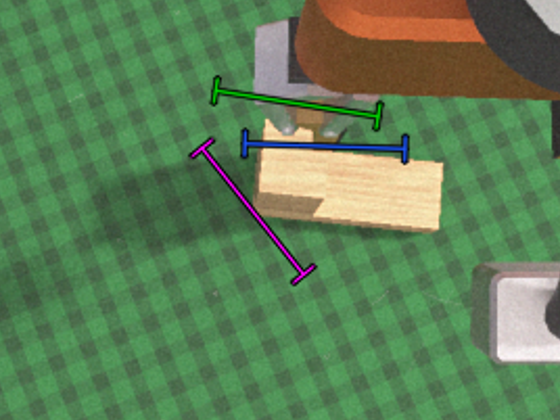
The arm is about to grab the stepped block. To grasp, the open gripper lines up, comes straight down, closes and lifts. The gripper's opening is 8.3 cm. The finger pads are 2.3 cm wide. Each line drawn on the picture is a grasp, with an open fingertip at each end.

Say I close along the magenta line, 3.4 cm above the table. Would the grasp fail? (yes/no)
yes
